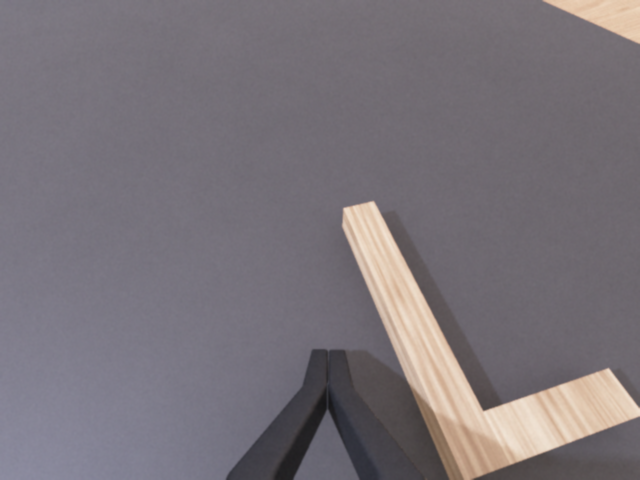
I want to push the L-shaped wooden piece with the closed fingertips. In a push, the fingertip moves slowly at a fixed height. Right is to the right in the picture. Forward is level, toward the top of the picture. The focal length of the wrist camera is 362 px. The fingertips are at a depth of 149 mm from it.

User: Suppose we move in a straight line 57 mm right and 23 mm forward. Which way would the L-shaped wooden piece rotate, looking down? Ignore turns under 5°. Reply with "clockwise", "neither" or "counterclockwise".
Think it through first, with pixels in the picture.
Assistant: The push goes from (328, 361) to (455, 308).
In the picture, it goes mostly right.
The center of mass is at (444, 343).
The push's line passes above the center of mass.
Pushing right, above the center of mass, turns it clockwise.
Answer: clockwise
